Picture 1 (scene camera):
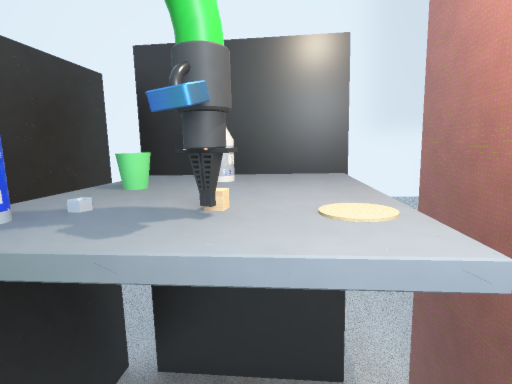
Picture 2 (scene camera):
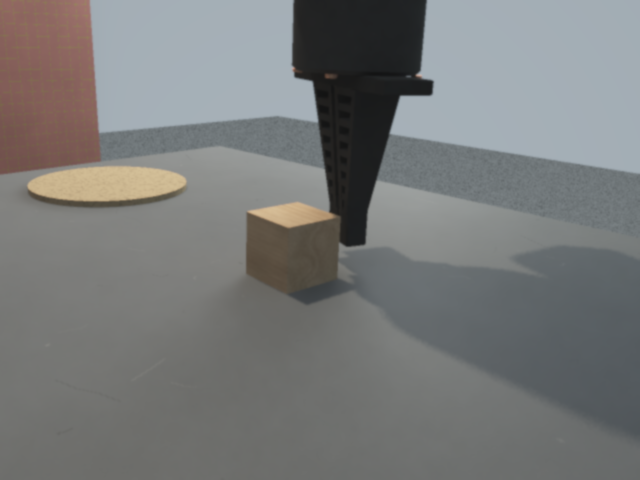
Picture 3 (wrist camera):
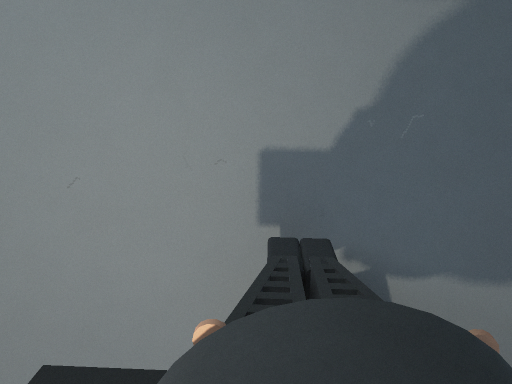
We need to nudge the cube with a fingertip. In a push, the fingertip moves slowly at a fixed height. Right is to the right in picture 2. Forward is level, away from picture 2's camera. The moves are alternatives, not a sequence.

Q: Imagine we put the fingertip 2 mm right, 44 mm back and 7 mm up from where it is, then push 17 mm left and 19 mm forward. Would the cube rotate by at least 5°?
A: Yes

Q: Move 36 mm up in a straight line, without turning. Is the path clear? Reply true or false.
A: true

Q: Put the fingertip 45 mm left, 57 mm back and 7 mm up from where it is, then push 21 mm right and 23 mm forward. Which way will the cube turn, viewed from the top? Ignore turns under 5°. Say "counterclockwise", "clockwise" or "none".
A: counterclockwise

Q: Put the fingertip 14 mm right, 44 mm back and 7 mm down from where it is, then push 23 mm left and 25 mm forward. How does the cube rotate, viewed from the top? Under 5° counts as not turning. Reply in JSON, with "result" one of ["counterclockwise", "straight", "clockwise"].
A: {"result": "counterclockwise"}

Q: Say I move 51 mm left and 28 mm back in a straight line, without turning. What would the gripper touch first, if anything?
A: The cube
